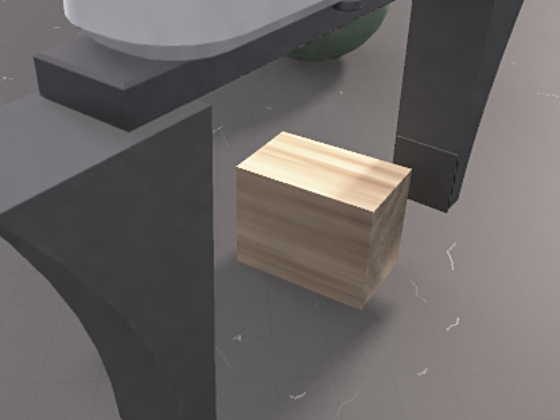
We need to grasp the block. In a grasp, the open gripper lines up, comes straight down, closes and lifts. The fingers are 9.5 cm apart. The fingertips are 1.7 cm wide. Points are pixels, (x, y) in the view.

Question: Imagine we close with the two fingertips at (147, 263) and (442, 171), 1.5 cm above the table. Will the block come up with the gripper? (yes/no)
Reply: yes
